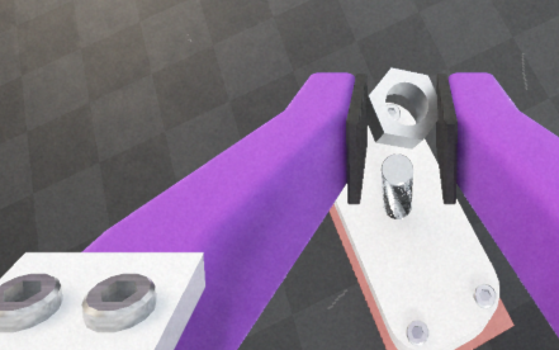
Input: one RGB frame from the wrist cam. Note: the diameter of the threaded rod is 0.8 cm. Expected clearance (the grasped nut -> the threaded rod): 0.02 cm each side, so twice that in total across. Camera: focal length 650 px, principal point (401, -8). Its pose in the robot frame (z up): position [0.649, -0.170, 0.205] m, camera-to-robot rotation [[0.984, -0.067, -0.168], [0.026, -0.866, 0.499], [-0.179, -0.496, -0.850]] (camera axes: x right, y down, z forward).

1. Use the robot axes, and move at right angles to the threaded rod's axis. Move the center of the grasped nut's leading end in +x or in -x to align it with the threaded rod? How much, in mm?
0 mm
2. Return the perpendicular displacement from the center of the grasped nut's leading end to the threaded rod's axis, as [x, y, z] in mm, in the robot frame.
[-0.1, 1.5, -0.1]
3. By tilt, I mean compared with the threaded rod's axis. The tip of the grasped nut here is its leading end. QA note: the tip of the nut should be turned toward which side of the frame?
Right
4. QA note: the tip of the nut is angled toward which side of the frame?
Left
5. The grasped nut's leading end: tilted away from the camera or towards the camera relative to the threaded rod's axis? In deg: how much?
6.5 degrees away
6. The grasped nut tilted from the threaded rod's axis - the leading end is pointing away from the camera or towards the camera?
away
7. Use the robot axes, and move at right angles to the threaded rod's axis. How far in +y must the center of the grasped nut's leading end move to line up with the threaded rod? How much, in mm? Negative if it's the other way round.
1
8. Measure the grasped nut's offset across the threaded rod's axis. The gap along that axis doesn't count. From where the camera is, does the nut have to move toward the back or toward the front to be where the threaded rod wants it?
back
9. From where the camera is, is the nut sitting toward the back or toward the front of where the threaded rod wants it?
front
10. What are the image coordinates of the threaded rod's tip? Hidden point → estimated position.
(397, 168)
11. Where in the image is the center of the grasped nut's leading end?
(396, 114)
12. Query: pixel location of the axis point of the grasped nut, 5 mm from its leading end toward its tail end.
(404, 106)
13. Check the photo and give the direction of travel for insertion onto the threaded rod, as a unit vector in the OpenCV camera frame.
[0.00, 0.58, 0.82]
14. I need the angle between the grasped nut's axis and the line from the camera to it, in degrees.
24.8
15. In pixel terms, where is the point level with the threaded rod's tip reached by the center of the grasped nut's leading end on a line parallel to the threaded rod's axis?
(397, 174)
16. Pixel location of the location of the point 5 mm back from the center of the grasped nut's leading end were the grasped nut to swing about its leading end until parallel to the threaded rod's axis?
(396, 103)
